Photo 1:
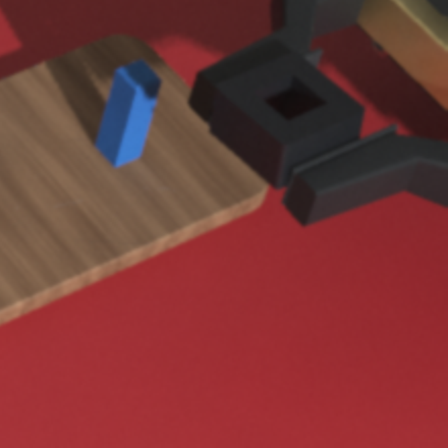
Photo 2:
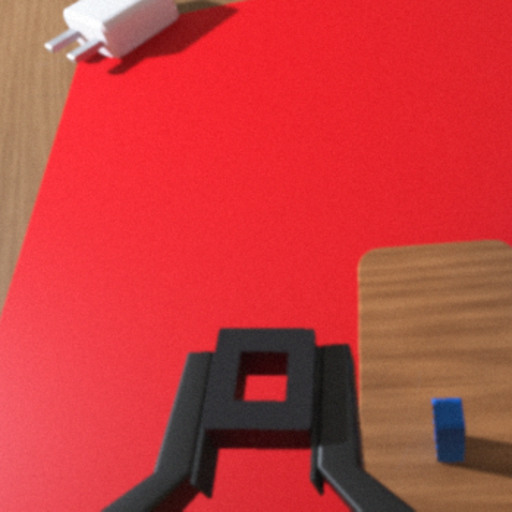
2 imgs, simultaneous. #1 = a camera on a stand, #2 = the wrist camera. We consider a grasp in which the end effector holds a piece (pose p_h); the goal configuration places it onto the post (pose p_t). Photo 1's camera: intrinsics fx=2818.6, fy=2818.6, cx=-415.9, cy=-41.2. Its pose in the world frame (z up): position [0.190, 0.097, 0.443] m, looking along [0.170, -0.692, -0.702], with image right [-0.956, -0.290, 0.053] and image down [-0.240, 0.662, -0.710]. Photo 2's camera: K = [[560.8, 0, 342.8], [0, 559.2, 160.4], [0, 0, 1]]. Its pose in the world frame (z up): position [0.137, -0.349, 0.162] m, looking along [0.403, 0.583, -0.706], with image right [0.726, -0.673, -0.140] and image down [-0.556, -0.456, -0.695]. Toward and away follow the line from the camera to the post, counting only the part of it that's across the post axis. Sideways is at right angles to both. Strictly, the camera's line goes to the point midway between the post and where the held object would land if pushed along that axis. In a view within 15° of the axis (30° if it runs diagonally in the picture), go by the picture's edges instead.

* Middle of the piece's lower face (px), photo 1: (282, 143)
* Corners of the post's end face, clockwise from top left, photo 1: (121, 68), (142, 59), (158, 76), (137, 85)

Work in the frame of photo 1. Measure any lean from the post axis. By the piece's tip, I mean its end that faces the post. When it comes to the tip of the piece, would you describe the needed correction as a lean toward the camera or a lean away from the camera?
Away

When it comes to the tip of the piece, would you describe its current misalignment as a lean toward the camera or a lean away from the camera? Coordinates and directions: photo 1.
Toward
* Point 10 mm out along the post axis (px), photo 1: (149, 38)

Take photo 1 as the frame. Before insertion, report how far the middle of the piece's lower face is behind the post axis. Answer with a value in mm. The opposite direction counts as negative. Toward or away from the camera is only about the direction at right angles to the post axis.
-22.8

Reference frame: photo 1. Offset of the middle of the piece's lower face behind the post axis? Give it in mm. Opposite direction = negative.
-22.8
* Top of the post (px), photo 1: (139, 72)
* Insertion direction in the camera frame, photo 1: [-0.05, 0.71, 0.70]
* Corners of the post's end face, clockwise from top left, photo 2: (435, 400), (458, 399), (462, 423), (437, 424)
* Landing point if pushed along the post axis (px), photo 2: (283, 425)
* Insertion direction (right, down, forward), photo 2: [0.14, 0.69, 0.71]
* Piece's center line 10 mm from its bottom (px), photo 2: (262, 378)
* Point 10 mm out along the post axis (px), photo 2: (448, 394)
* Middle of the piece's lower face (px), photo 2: (267, 398)

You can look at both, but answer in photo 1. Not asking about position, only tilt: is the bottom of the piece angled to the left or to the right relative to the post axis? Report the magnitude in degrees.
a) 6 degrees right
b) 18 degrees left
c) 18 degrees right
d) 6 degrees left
a
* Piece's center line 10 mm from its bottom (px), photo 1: (289, 103)
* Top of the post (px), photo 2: (448, 412)
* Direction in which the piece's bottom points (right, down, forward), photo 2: [0.00, 0.70, 0.71]
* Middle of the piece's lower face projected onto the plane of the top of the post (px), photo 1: (264, 196)

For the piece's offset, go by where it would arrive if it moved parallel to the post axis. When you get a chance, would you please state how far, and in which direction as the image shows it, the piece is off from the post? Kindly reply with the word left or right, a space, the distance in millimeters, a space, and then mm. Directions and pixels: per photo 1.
right 30.2 mm

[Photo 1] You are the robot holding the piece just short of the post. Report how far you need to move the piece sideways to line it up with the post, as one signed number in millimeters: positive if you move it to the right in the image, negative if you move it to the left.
-30.2 mm

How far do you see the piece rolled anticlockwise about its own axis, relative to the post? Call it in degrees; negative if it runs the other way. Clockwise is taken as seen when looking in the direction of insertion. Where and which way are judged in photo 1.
0
